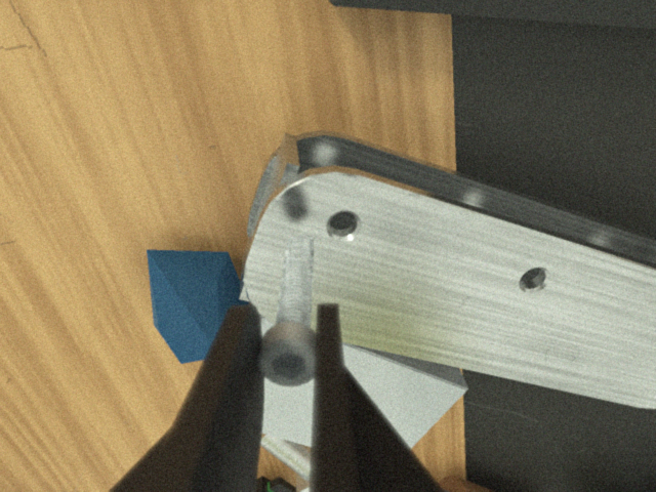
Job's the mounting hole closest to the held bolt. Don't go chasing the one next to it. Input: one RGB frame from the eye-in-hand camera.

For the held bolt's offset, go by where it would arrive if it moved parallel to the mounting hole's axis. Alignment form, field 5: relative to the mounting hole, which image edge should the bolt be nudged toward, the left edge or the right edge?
Right edge

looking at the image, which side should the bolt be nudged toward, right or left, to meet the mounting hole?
right

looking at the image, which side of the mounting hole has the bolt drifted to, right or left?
left

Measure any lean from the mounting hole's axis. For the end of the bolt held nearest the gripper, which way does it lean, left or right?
left

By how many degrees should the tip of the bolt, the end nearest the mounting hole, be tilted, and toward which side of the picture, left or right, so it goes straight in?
4.8° to the left

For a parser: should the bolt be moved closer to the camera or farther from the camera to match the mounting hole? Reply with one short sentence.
It should be moved farther from the camera.

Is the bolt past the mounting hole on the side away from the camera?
No

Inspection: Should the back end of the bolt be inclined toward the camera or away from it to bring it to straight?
The back end should be inclined 5.2° away from the camera.

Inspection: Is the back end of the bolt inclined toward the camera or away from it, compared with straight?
The back end is inclined 5.2° toward the camera.
